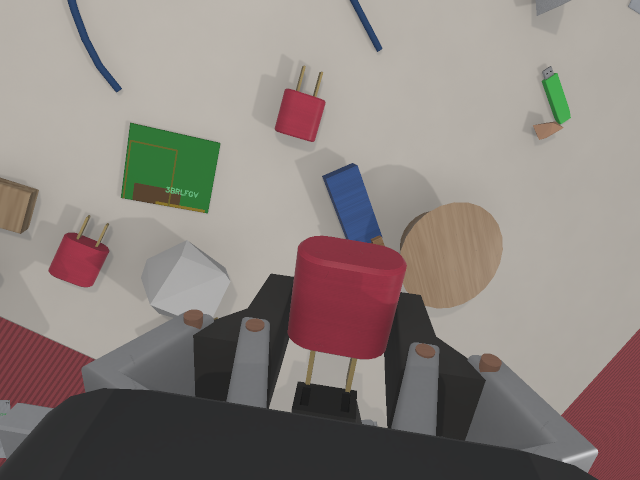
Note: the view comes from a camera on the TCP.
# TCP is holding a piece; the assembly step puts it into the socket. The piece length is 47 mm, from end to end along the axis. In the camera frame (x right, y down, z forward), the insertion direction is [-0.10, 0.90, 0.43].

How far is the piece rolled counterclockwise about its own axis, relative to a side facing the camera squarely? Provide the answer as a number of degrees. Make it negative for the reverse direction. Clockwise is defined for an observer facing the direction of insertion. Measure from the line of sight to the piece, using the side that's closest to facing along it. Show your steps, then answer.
Across its leading end, its midline runs from (306, 377) to (350, 385)
Square to the camera, that would run from (306, 377) to (350, 386)
So it's rolled about 2° counterclockwise
=> 2
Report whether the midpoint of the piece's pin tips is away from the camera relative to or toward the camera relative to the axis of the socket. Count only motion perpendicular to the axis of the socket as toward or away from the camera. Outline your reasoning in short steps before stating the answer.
Leading end at (328, 381), socket at (325, 399)
Gap along the axis ≈ 3.3 mm
Pushed straight in, it lands at (327, 389)
Its miss has a component of 10.0 px away from the camera
Scale that way ≈ 2.36 px/mm
Offset = 10.0 / 2.36 = 4.2 mm
=> away
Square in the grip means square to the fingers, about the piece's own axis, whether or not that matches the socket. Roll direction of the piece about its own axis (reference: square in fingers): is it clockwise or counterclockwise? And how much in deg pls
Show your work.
Across its leading end, its midline runs from (306, 377) to (350, 385)
Square in the fingers, that would run from (306, 377) to (350, 385)
So it's rolled about 0°
=> 0 degrees
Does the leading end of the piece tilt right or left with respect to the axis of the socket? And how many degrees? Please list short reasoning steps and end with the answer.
Leading end at (328, 381)
30 mm back along its center line: (342, 304)
If it were straight, that would be at (339, 303)
The difference has a component of 3.7 px right
At about 3.46 px/mm, that's 3.7 / 3.46 = 1.1 mm
Its tail end leans asin(1.1 / 30) = 2° that way, so its leading end points left
=> left, 2 degrees
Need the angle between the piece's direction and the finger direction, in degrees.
90 degrees
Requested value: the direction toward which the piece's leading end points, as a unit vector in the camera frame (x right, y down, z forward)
[-0.13, 0.89, 0.43]
